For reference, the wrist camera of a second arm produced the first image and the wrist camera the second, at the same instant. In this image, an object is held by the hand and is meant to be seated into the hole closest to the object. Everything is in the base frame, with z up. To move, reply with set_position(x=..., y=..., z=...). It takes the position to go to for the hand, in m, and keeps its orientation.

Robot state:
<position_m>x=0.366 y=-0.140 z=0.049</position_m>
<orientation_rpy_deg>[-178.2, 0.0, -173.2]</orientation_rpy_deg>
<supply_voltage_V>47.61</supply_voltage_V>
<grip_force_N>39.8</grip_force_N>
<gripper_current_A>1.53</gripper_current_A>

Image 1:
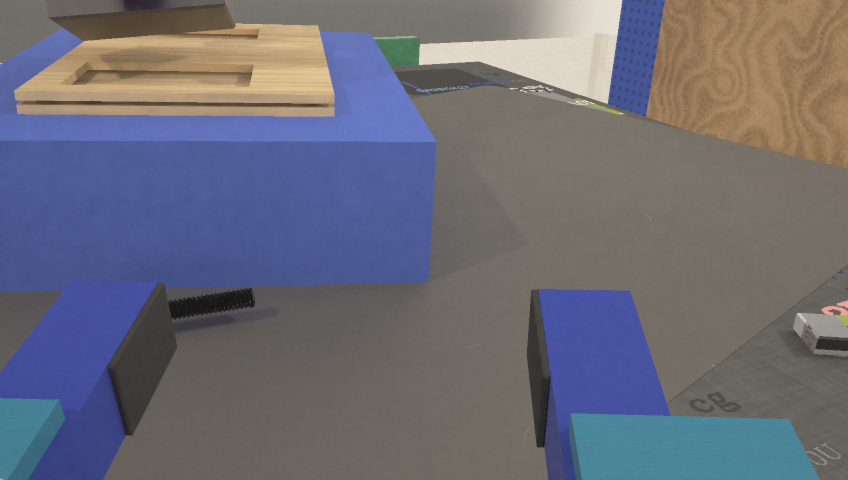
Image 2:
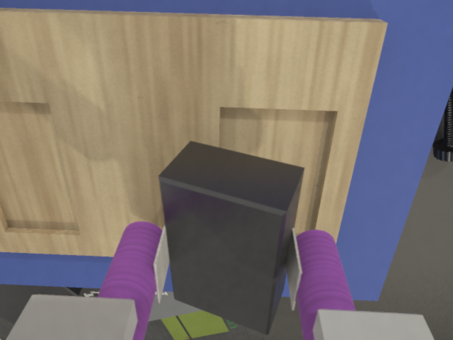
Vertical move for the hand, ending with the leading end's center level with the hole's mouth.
set_position(x=0.366, y=-0.140, z=0.034)

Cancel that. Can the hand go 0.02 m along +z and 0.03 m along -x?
set_position(x=0.336, y=-0.140, z=0.069)
